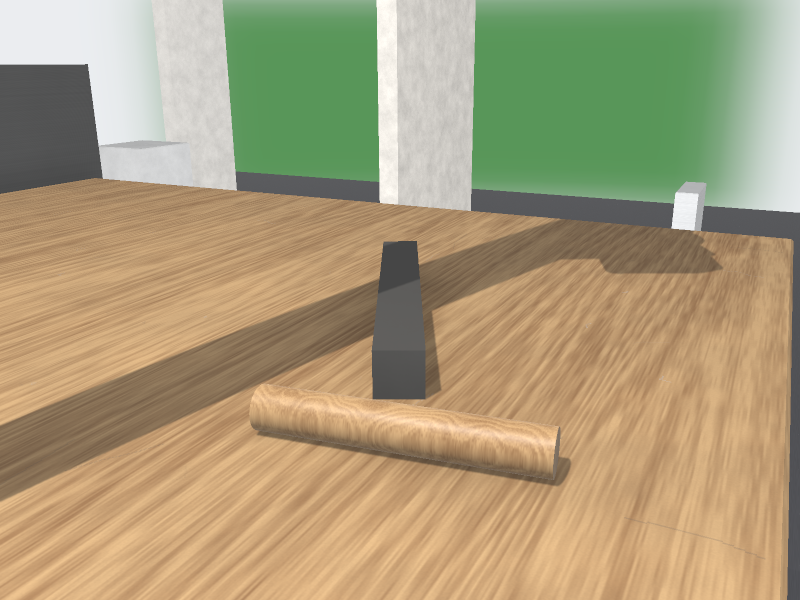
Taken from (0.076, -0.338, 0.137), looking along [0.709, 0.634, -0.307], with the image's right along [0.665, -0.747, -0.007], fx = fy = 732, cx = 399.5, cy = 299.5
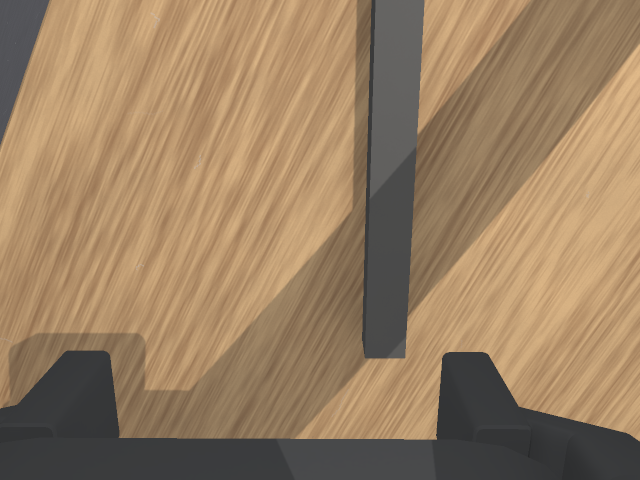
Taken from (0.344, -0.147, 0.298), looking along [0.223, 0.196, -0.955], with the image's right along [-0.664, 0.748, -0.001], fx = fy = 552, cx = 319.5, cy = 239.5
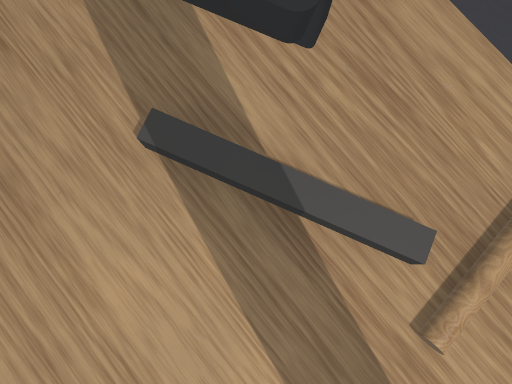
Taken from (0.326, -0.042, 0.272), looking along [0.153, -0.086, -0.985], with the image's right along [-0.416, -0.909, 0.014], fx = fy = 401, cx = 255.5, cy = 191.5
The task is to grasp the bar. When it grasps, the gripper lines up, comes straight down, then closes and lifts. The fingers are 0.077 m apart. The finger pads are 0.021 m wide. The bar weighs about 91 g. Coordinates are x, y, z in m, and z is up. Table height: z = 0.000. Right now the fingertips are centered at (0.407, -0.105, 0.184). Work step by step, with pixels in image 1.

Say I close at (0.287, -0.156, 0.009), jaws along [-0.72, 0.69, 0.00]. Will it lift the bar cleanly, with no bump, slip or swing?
Open fingertips: (319, 390) and (503, 383)
Their height above the table: 0.009 m
Way in: a finger hits the rod at (292, 389).
Answer: No.
